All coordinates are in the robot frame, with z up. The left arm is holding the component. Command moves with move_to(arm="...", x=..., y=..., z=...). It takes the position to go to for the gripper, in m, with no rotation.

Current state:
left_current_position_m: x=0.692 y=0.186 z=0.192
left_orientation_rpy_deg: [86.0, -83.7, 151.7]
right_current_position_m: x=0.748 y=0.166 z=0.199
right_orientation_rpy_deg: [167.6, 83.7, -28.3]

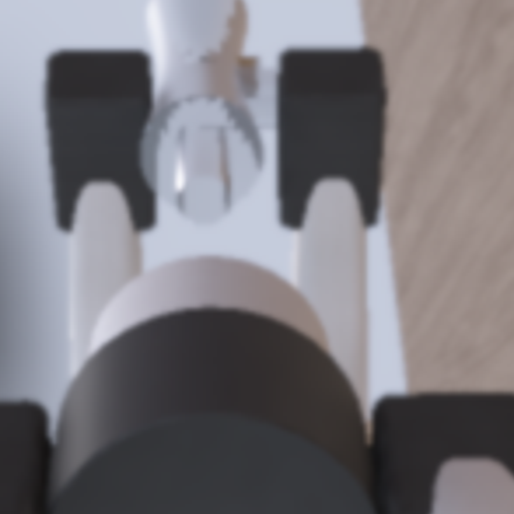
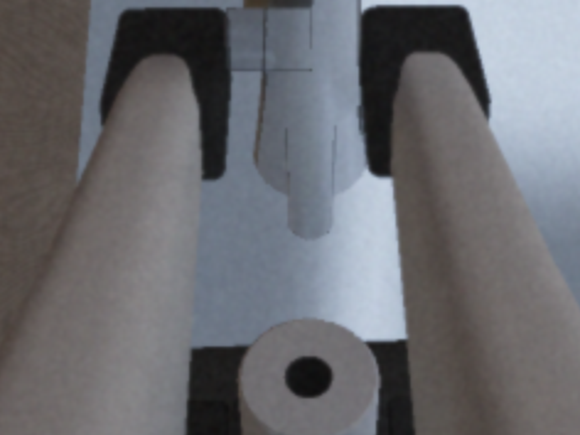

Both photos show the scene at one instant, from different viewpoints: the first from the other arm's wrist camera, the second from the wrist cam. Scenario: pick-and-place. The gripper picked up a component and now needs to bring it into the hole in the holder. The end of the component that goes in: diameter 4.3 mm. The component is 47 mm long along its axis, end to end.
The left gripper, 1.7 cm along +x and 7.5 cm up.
move_to(arm="left", x=0.709, y=0.186, z=0.267)
